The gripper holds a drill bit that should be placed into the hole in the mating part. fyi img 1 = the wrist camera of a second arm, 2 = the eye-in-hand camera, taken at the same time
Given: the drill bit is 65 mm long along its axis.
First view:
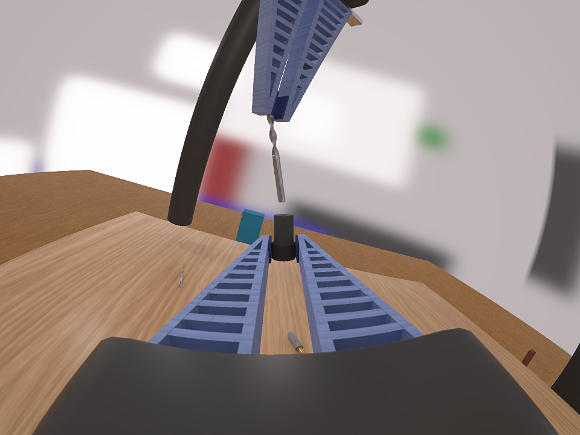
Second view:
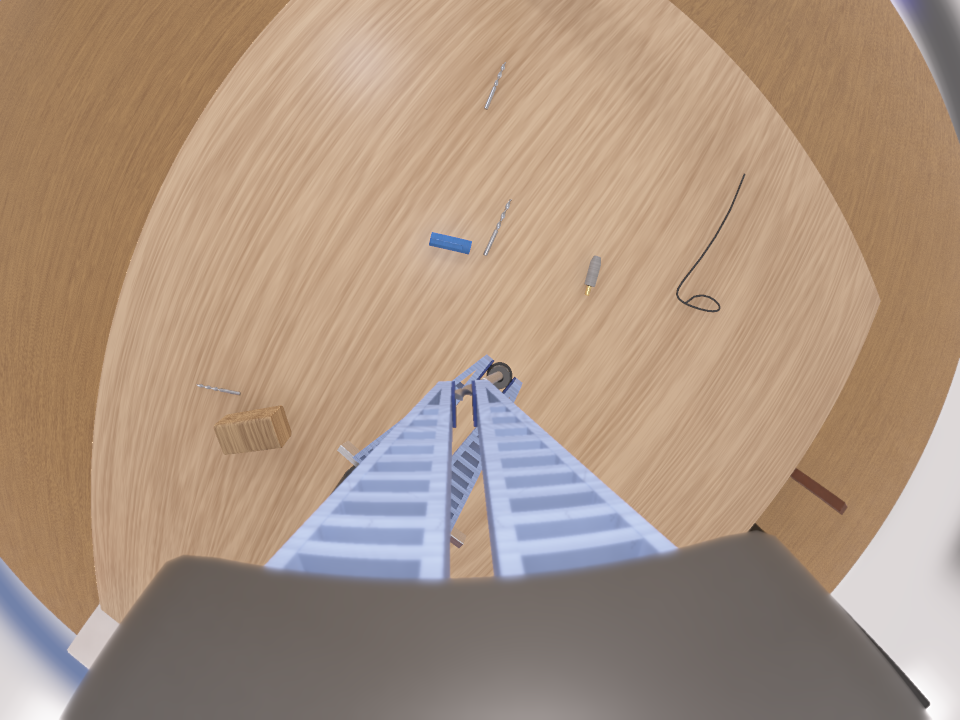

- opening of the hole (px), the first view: [283, 214]
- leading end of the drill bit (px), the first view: [282, 201]
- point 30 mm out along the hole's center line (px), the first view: [284, 166]
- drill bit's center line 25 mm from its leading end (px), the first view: [276, 161]
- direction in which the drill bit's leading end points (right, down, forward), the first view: [0.13, 0.96, 0.27]
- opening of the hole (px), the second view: [498, 378]
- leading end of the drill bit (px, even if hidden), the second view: [498, 375]
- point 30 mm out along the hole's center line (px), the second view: [497, 383]
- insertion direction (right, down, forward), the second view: [0.07, -0.03, 1.00]
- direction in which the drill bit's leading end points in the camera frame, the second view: [0.28, -0.08, 0.96]
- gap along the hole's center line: 8.0 mm
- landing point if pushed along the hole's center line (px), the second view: [498, 374]
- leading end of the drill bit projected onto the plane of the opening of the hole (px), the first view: [281, 214]
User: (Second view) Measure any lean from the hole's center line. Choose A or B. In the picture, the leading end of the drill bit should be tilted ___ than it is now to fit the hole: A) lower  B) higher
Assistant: A
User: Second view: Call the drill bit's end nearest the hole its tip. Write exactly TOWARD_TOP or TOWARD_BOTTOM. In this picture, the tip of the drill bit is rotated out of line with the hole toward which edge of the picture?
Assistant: TOWARD_TOP
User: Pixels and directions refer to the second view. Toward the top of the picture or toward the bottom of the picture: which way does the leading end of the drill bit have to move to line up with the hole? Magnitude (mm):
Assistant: 1.8 mm down
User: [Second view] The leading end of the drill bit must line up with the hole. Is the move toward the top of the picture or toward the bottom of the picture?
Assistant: down
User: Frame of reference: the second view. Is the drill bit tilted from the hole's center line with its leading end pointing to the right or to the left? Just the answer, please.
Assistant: right
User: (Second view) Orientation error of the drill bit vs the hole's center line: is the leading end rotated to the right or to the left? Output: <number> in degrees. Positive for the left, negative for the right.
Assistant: -12.2
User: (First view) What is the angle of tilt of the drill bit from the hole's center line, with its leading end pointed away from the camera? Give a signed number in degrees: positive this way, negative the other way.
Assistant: 9.7
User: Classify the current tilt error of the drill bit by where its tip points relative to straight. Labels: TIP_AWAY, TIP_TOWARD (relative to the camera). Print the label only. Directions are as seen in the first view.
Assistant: TIP_AWAY
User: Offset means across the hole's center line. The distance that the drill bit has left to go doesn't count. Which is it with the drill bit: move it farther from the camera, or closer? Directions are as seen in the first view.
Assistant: Move it closer to the camera, 1.4 mm.
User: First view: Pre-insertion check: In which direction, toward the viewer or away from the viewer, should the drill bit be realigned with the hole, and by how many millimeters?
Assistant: Toward the viewer, 1.4 mm
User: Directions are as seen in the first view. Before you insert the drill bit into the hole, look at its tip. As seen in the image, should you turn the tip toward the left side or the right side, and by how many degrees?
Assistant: The left side, 8.0 degrees
